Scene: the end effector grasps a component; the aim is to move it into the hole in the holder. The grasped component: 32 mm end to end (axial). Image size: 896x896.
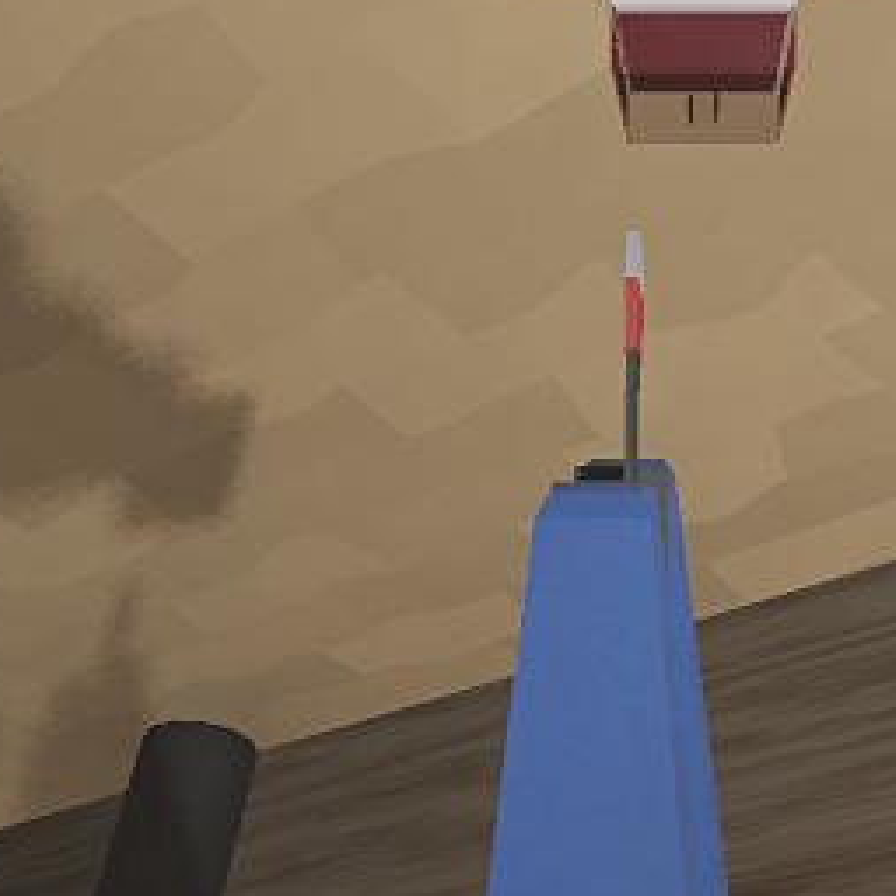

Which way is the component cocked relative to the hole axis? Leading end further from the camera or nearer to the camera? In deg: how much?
further, 7 deg
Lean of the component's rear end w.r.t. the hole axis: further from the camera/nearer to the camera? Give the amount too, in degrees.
nearer, 7 deg
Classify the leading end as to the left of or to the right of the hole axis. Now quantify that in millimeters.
left, 5.8 mm
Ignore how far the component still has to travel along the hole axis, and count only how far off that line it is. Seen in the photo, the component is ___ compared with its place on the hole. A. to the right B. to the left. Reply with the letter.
B
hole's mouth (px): (703, 112)
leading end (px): (635, 244)
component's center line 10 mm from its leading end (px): (633, 358)
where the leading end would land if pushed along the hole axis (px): (636, 110)
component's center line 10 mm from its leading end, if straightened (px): (635, 360)
